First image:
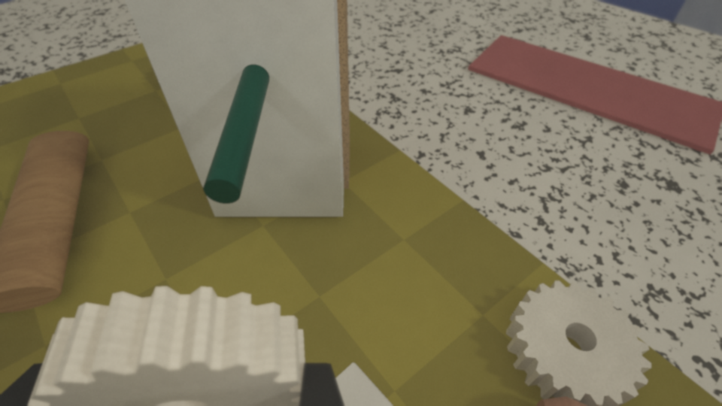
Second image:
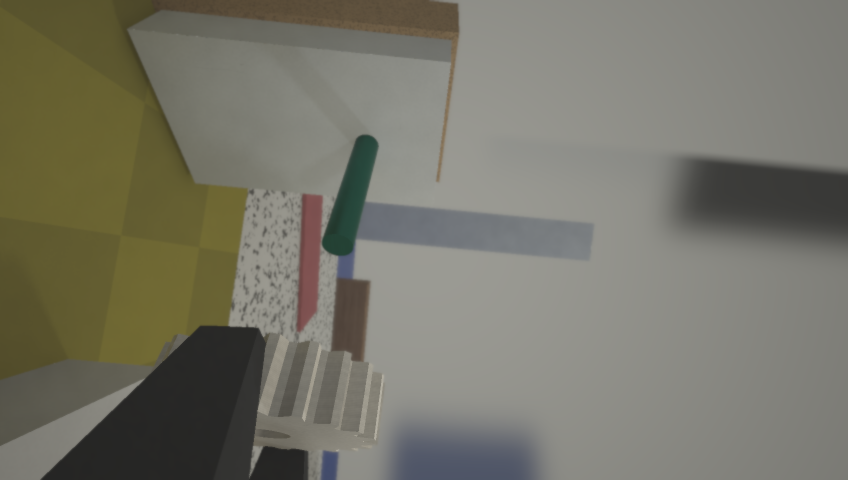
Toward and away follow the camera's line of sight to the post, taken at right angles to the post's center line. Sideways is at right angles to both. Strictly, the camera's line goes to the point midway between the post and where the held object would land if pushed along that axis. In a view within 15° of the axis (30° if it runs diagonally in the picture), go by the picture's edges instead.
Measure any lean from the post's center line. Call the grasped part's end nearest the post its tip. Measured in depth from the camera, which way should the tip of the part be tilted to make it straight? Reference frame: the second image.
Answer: Away from the camera
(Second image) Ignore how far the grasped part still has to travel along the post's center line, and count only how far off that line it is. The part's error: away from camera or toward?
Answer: Away from the camera.
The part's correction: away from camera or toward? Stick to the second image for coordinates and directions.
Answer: Toward the camera.
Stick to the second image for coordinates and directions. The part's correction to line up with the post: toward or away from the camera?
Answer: Toward
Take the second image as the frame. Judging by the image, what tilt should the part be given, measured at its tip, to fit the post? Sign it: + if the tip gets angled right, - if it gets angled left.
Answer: 2.2°
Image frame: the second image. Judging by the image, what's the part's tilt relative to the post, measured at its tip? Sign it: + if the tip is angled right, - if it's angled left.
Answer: -2.2°
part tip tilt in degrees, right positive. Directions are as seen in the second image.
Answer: -2.2
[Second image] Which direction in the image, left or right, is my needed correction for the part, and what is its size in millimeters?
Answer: Right, 4.3 mm
